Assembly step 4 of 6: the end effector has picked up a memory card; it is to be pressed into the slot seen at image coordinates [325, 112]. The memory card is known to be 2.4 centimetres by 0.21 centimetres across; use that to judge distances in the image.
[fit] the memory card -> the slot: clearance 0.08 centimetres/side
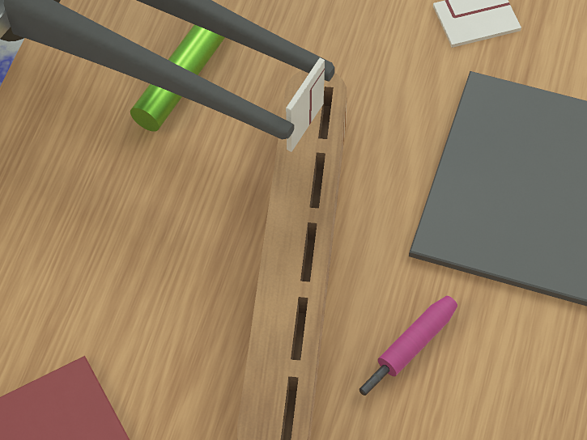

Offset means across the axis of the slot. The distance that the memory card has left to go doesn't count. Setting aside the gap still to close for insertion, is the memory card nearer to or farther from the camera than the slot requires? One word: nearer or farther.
nearer
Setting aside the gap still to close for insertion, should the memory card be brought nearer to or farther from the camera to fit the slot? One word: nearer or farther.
farther
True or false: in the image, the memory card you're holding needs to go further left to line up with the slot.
False
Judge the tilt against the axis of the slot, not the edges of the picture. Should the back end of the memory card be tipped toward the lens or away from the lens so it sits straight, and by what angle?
Away from the lens, 7°
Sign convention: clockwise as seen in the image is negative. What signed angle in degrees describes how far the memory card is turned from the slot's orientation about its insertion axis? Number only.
-24
